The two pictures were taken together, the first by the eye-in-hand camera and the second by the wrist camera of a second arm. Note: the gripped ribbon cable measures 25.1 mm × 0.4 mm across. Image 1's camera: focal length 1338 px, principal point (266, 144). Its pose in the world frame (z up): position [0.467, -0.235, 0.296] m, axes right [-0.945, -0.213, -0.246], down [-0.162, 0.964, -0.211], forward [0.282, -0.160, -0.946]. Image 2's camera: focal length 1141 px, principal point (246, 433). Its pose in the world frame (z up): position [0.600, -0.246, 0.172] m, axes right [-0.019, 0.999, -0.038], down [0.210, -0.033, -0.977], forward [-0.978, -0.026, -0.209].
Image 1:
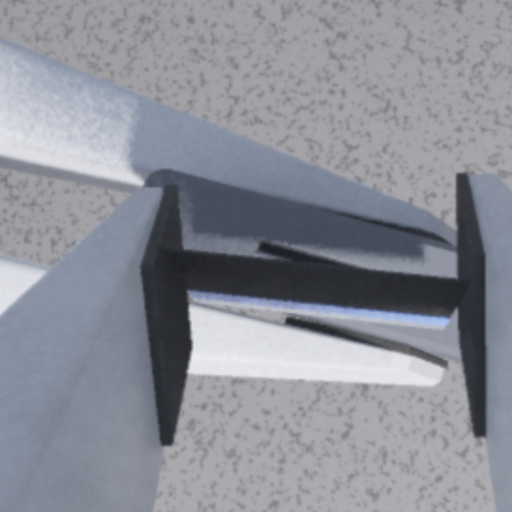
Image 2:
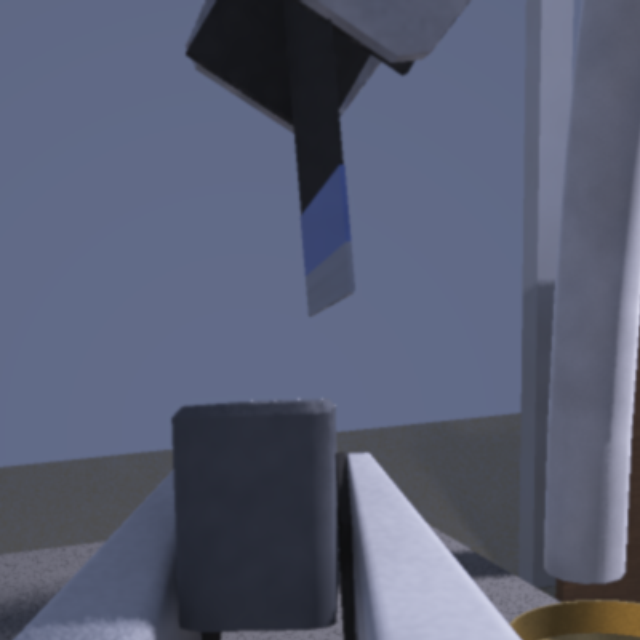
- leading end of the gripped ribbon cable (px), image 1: (320, 314)
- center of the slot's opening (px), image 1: (373, 275)
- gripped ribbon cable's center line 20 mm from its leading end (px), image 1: (313, 289)
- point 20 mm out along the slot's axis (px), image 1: (373, 258)
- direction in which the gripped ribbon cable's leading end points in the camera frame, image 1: [0.07, 0.23, 0.97]
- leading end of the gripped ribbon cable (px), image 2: (329, 305)
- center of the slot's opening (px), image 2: (269, 401)
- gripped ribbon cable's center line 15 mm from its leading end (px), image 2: (315, 138)
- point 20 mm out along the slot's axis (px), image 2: (262, 187)
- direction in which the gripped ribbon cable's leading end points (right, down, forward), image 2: [0.09, 1.00, 0.03]
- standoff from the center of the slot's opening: 8.4 mm
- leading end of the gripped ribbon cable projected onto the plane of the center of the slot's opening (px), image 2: (332, 399)
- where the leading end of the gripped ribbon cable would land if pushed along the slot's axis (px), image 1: (322, 318)
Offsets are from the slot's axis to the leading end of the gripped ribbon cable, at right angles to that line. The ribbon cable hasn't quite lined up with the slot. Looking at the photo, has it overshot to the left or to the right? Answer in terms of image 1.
It has overshot to the left.
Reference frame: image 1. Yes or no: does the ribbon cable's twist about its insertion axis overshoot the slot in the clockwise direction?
No
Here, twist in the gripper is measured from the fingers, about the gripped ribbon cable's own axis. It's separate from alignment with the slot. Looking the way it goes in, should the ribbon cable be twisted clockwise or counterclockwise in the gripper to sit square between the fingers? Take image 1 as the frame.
It should be twisted counterclockwise in the gripper.
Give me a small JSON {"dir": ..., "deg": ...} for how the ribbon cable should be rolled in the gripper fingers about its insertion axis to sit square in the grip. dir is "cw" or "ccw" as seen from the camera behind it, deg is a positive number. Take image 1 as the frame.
{"dir": "ccw", "deg": 8.1}
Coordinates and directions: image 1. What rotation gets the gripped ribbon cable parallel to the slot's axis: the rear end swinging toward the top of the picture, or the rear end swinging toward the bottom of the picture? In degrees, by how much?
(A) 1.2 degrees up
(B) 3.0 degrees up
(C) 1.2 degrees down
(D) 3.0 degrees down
D
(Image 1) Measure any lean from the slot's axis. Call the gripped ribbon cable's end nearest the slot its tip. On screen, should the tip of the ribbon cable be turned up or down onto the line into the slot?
up
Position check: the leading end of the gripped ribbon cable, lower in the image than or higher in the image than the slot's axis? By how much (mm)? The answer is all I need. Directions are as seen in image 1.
lower, 4.6 mm
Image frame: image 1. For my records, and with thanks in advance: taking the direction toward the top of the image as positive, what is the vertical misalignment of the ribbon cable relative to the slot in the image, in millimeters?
-4.6 mm
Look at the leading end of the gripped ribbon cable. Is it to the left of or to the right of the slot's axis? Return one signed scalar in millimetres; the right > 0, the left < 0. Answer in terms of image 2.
5.7
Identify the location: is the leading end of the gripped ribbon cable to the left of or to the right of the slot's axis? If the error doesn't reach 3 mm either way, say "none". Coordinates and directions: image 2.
right
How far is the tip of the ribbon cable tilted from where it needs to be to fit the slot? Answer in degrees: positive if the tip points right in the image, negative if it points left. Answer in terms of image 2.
+3.0°
